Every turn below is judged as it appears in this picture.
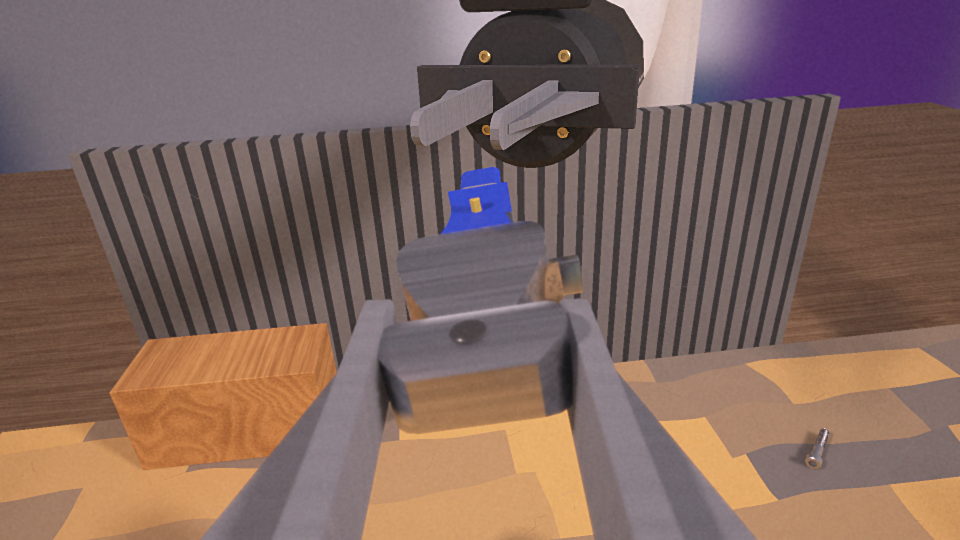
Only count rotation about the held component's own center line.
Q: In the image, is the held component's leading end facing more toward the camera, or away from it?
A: away

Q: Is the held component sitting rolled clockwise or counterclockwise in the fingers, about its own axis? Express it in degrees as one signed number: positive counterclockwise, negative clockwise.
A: 10.0
